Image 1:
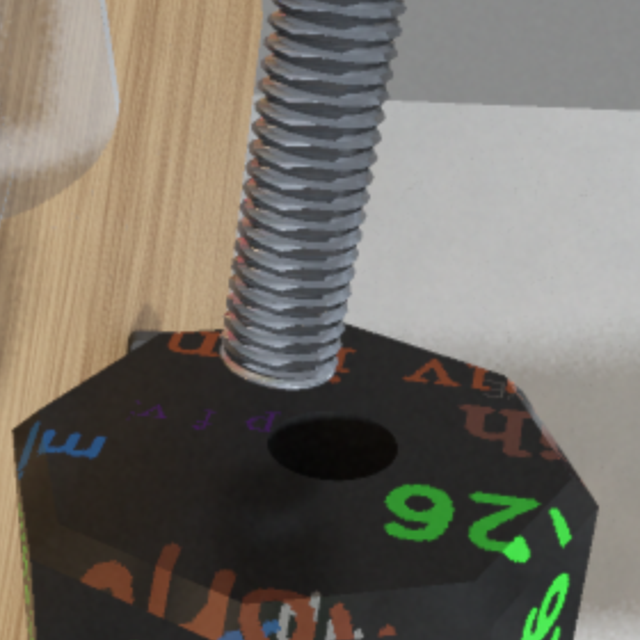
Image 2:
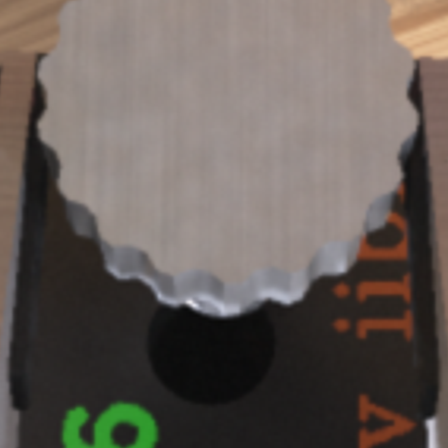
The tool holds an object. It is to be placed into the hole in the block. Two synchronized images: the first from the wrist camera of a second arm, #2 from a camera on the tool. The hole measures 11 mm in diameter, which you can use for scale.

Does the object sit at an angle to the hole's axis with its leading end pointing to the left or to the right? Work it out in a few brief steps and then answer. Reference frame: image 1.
Leading end at [277, 363]
20 mm back along its center line: [317, 126]
If it were straight, that would be at [286, 127]
The difference has a component of 30.4 px to the right
At about 13.28 px/mm, that's 30.4 / 13.28 = 2.3 mm
Its back end leans asin(2.3 / 20) = 7° that way, so its leading end points to the left
Answer: left
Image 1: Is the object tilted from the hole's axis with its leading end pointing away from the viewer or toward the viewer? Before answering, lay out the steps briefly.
Leading end at [277, 363]
20 mm back along its center line: [317, 126]
If it were straight, that would be at [286, 127]
The difference has a component of 4.5 px away from the viewer
At about 4.82 px/mm, that's 4.5 / 4.82 = 0.9 mm
Its back end leans asin(0.9 / 20) = 3° that way, so its leading end points toward the viewer
Answer: toward
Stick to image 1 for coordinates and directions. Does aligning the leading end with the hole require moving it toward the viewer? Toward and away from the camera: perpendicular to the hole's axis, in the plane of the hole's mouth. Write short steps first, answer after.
Image 1: leading end at [277, 363], hole at [332, 444]
Image 2: leading end at [224, 259], hole at [210, 341]
Let g be the gap along the axis, d the offset away from image 1's camera, and s the offset to the right in image 1
s ≈ -5.0 mm
In image 1 it looks 6.4 mm out along the axis: 0.85 g + 0.52 d + 0.01 s = 6.4
In image 2 it looks 2.6 mm across the axis (right is positive): 1.0 d - 0.09 s = 2.6
Solving: g = 6.3 mm, d = 2.2 mm
Answer: yes
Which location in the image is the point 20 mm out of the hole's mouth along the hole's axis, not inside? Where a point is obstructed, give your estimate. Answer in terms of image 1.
[347, 221]
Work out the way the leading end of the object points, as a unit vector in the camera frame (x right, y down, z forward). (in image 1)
[-0.15, 0.82, 0.55]
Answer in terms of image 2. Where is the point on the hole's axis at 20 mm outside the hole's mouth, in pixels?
[194, 267]
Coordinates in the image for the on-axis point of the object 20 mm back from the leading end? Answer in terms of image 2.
[225, 202]
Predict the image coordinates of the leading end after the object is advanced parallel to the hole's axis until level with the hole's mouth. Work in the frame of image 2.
[228, 283]
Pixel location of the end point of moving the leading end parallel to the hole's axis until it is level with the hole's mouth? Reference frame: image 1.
[274, 428]
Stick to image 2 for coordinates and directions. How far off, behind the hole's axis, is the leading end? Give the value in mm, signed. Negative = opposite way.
4.8
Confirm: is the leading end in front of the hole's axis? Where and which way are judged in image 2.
no
